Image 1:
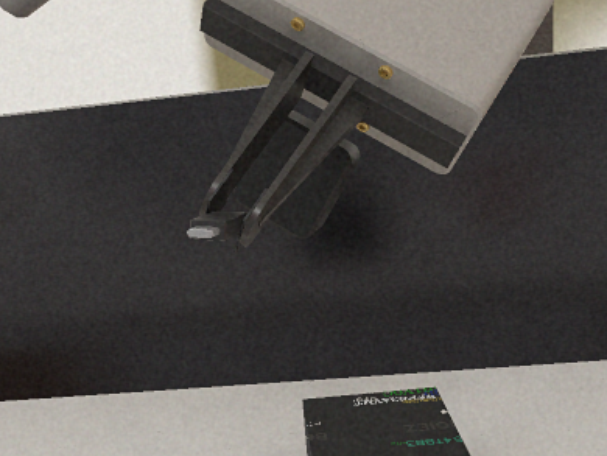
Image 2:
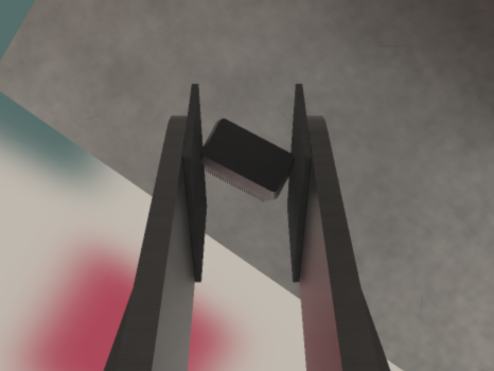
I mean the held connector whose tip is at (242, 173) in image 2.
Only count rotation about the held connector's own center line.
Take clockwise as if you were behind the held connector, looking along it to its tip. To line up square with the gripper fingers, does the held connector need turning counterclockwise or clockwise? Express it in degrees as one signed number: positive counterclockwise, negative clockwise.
27.6
